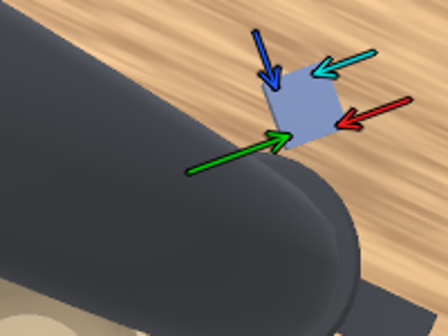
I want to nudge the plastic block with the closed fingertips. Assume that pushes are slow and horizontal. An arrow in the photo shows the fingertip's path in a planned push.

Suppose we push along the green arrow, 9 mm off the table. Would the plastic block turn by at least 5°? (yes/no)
yes
